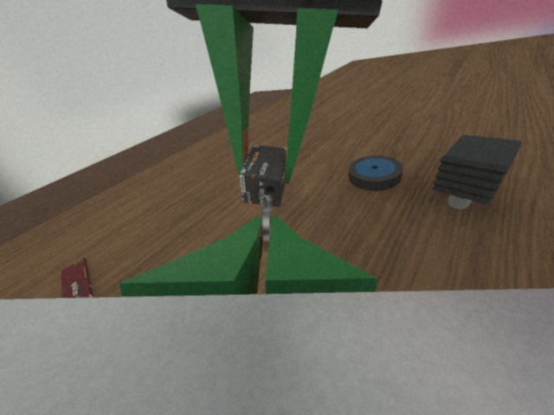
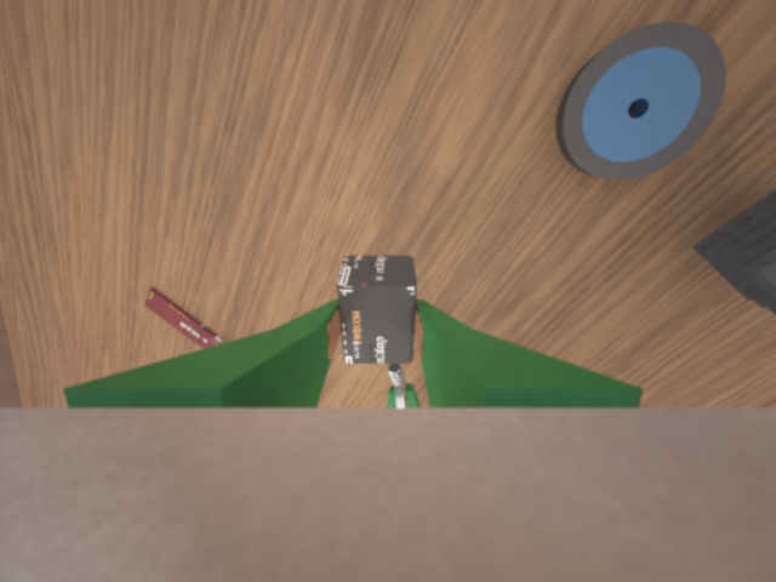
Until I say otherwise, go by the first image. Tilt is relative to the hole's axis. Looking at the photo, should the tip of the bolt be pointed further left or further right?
It should be pointed further right.

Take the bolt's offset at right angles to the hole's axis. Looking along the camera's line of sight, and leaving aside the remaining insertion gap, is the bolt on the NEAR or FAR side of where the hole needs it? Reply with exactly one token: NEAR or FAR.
NEAR

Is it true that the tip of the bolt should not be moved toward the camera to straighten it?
Yes

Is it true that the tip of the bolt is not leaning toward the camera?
No

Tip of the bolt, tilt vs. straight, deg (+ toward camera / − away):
9°
